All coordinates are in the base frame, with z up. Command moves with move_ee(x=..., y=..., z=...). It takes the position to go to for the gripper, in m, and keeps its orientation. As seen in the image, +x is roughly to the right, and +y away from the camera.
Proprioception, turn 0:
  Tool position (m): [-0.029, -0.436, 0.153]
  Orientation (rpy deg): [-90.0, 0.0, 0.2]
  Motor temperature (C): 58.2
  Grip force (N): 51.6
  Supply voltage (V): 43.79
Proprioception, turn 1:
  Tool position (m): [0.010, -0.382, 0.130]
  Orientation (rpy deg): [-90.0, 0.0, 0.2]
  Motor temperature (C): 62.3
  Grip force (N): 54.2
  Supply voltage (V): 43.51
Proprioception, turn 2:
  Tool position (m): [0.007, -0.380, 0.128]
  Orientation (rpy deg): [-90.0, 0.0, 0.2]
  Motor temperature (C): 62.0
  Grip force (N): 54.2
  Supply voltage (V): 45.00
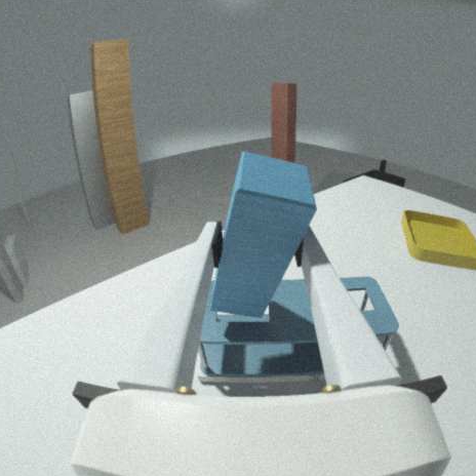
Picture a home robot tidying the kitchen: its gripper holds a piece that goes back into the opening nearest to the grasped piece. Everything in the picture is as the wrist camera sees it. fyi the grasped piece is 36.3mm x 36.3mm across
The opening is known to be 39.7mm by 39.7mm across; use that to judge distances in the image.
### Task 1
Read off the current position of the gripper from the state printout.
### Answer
[0.007, -0.380, 0.128]

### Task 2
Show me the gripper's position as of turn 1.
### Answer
[0.010, -0.382, 0.130]

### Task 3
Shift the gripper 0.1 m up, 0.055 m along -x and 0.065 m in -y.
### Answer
move_ee(x=-0.048, y=-0.445, z=0.228)
